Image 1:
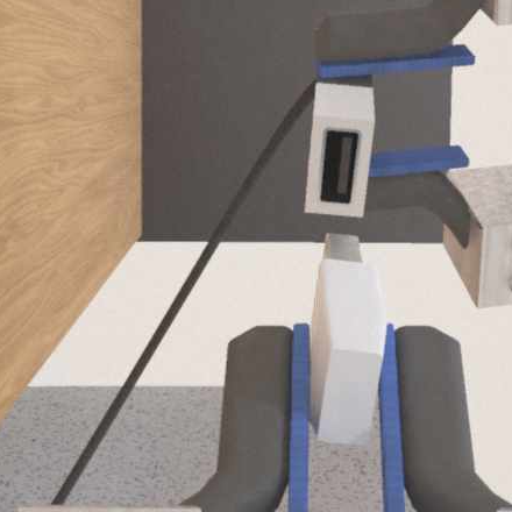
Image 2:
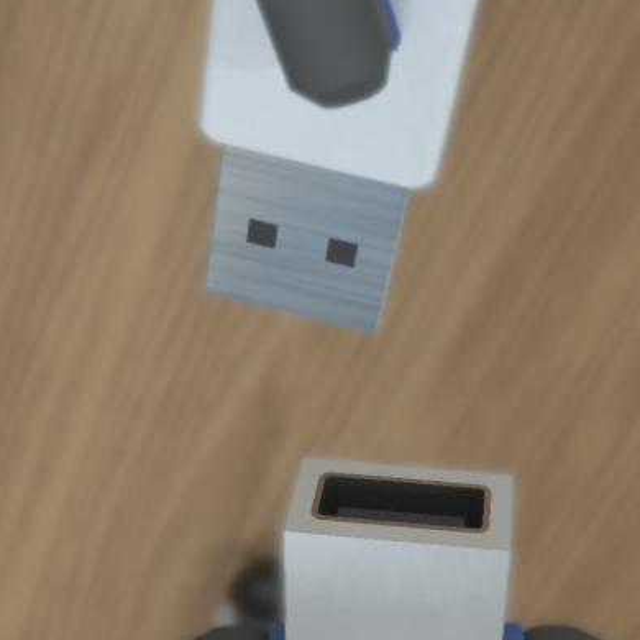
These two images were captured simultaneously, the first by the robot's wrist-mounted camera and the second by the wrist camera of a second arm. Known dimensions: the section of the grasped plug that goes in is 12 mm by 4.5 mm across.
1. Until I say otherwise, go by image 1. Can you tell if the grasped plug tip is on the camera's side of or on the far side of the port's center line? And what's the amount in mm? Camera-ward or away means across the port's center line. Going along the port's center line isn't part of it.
8 mm to the far side
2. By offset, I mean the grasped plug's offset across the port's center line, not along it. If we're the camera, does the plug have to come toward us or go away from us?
toward us
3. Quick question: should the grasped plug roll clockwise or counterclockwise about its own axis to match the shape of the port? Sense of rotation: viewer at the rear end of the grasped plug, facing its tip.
counterclockwise
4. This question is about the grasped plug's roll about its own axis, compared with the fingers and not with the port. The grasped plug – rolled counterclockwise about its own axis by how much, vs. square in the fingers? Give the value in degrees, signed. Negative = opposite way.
-8
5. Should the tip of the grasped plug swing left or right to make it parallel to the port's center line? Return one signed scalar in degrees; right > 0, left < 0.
3
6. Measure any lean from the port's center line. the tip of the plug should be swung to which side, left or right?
right
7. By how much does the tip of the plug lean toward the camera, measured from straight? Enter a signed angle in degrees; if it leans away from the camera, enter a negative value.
-9°
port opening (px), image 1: (338, 167)
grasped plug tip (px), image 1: (336, 273)
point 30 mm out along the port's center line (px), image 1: (336, 276)
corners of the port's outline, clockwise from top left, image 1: (326, 129), (358, 132), (350, 204), (319, 201)
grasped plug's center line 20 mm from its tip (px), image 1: (343, 342)
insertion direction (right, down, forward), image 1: [0.04, -0.44, 0.89]
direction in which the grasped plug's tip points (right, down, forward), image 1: [-0.01, -0.30, 0.95]
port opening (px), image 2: (402, 502)
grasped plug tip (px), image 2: (296, 297)
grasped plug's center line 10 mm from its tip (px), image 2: (318, 168)
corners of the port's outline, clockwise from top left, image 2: (325, 475), (485, 489), (482, 529), (316, 515)
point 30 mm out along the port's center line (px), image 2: (417, 130)
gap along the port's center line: 17 mm
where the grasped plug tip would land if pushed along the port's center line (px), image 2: (299, 497)
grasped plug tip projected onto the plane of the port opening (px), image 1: (337, 211)
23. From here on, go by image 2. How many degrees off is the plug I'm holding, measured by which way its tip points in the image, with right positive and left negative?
-9°
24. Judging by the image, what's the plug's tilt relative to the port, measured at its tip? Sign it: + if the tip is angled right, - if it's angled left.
-9°
